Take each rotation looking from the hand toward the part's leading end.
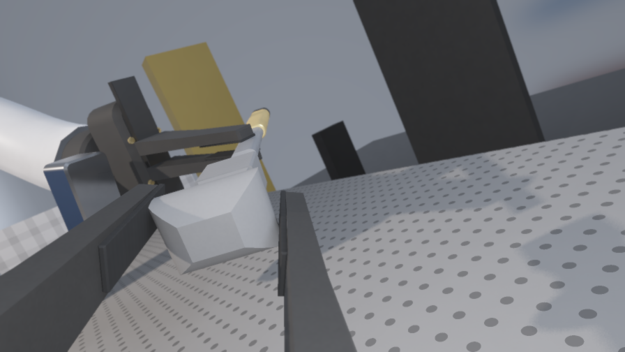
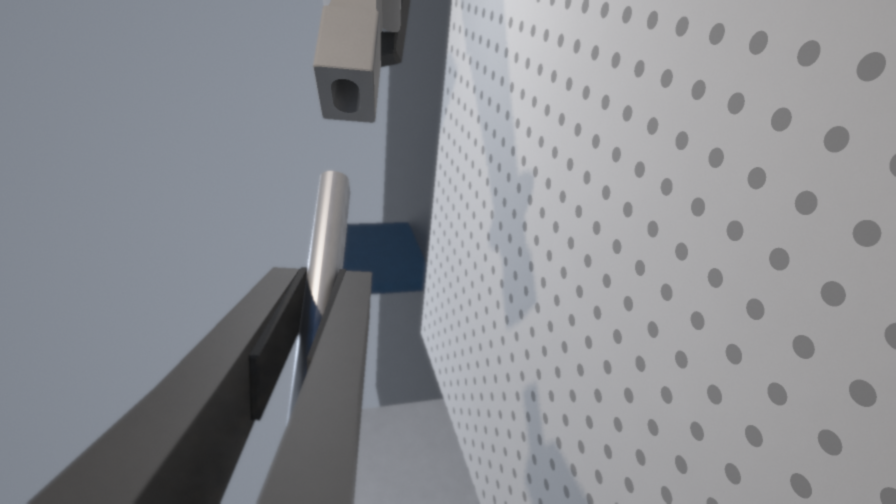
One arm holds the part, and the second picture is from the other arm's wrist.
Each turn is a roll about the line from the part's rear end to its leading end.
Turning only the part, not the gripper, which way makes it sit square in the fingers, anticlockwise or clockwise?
clockwise
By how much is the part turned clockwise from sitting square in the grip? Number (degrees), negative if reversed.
-21
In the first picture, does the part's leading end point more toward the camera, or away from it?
away
